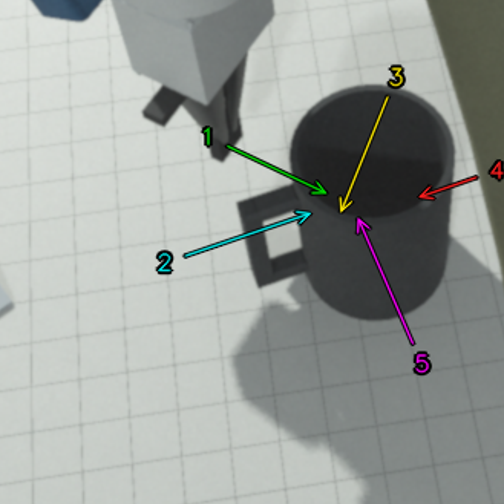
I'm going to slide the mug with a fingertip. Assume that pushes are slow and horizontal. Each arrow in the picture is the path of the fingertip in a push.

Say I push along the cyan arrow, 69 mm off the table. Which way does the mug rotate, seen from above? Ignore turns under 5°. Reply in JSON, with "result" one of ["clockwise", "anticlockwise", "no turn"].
{"result": "no turn"}
